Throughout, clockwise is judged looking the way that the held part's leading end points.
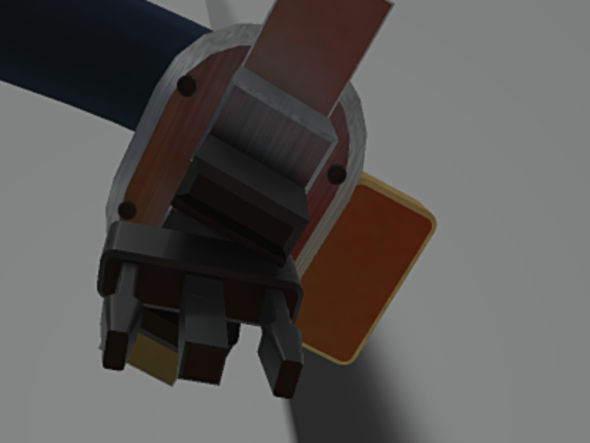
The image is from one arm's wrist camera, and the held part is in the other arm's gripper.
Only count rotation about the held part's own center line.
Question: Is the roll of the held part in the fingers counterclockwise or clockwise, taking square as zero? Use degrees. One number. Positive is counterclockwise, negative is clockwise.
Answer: -17

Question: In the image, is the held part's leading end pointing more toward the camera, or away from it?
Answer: Toward
